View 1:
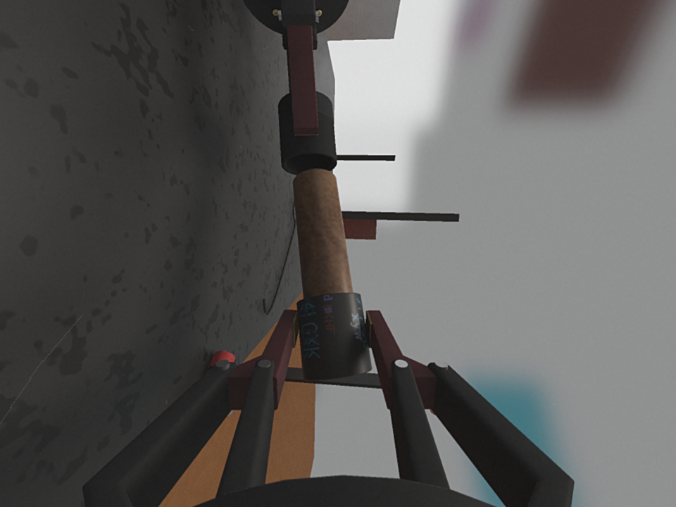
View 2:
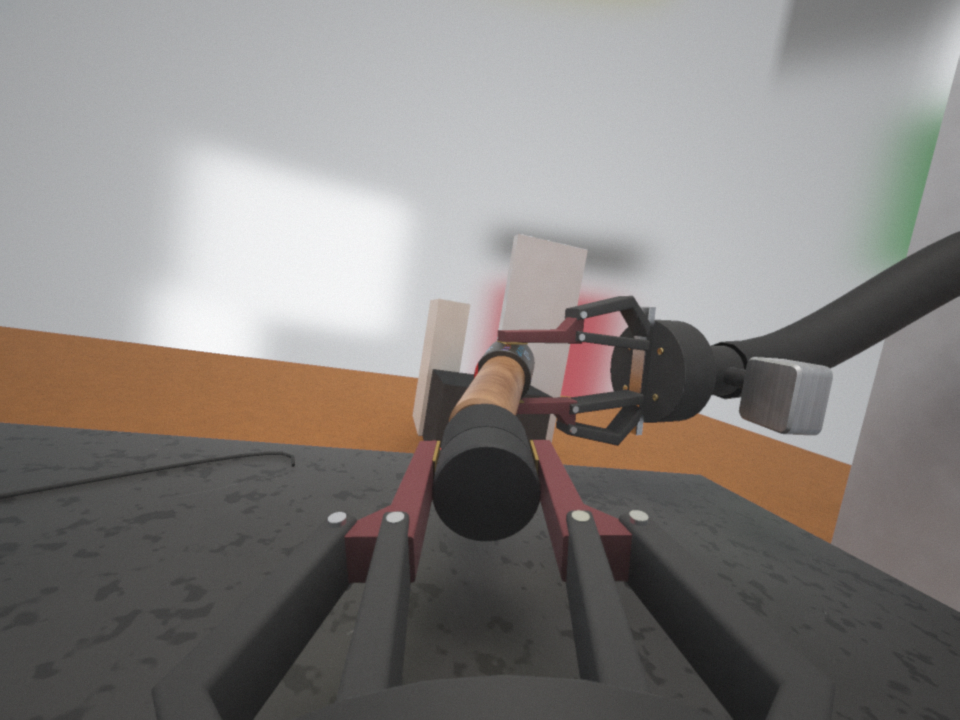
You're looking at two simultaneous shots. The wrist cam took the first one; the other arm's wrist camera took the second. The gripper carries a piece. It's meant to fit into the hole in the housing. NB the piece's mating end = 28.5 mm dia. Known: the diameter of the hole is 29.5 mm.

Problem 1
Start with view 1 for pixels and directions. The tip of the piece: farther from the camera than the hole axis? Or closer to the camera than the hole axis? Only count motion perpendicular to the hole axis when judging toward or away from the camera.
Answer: farther
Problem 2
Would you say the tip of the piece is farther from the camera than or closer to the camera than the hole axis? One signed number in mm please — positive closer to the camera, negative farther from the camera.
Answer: -2.7
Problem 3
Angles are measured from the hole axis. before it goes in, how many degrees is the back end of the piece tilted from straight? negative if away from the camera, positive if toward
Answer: +10.9°
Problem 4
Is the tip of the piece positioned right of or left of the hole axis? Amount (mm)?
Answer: 2.6 mm right
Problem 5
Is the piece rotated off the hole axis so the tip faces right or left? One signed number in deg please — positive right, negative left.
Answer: -2.3
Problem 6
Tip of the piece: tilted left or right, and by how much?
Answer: Left by 2.3°
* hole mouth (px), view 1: [309, 165]
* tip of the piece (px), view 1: [314, 179]
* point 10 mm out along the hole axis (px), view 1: [310, 180]
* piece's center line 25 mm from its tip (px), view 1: [318, 214]
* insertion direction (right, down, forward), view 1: [-0.08, -0.99, 0.11]
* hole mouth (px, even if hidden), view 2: [484, 443]
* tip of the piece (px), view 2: [478, 429]
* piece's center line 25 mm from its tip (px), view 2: [487, 408]
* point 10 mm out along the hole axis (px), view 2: [484, 433]
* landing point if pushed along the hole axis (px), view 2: [478, 437]
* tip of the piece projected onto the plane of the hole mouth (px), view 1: [313, 167]
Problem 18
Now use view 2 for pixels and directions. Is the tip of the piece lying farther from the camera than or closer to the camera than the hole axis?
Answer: closer
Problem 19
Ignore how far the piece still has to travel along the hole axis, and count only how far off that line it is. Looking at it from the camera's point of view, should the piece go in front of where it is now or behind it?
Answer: behind
